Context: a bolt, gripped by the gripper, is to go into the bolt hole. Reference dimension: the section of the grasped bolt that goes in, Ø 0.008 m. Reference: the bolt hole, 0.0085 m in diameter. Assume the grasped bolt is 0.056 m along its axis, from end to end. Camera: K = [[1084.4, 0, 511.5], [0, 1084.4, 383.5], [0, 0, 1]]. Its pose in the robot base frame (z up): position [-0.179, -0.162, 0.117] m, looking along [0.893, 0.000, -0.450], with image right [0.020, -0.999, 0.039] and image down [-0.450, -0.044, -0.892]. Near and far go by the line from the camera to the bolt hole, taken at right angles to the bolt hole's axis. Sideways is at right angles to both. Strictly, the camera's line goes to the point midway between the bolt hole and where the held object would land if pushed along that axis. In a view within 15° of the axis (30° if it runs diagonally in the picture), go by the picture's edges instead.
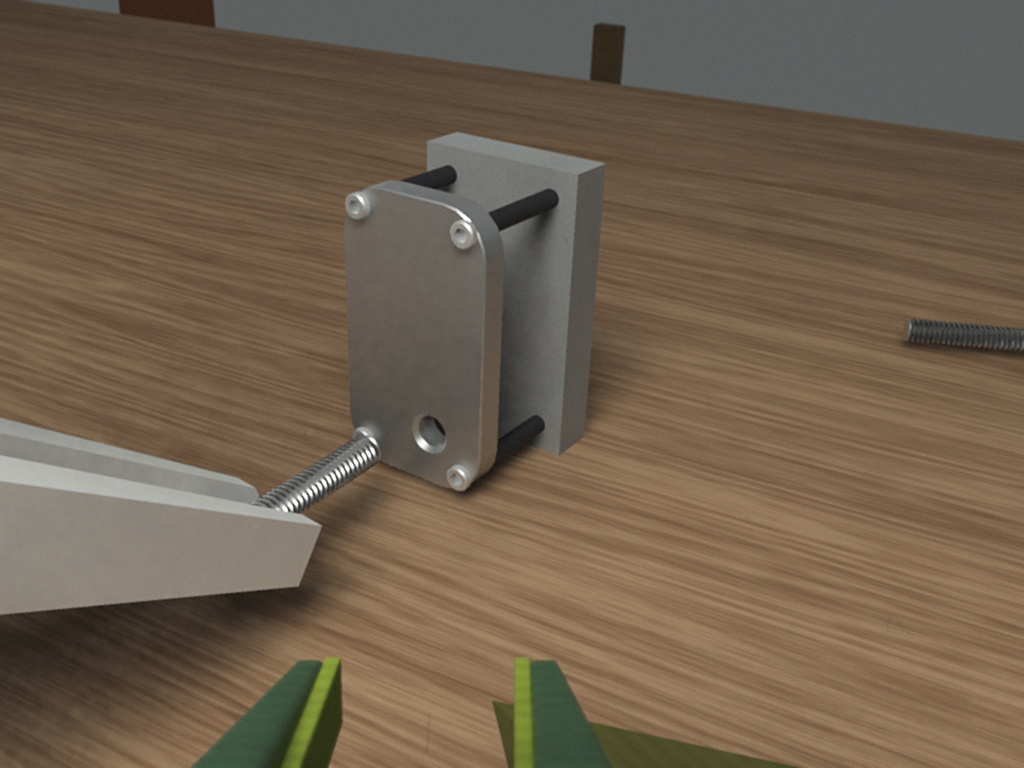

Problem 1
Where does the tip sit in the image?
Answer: (368, 449)
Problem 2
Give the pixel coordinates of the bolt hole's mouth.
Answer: (429, 433)
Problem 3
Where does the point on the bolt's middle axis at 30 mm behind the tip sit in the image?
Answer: (284, 503)
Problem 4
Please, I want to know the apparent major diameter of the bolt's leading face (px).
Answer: 33 px
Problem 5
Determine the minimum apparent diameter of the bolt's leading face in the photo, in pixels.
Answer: 24 px
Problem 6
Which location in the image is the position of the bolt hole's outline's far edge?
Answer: (419, 439)
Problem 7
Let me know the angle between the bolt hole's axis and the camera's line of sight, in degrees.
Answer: 47°
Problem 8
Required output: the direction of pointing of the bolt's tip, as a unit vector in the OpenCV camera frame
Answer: [0.48, -0.34, 0.81]
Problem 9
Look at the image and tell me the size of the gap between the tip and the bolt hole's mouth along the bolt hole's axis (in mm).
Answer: 19.8 mm
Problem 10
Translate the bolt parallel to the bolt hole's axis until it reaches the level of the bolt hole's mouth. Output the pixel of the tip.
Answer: (420, 417)
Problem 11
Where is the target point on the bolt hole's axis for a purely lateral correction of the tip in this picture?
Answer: (376, 466)
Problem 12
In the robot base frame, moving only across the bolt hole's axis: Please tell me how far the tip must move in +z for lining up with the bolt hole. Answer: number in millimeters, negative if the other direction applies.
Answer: -3.6
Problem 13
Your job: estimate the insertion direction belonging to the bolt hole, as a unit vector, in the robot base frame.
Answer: [0.84, -0.55, 0.00]
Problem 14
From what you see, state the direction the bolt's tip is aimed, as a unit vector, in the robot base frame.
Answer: [0.88, -0.47, -0.05]
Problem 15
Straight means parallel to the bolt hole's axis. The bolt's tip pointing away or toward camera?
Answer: away
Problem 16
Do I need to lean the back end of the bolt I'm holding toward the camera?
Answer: No.
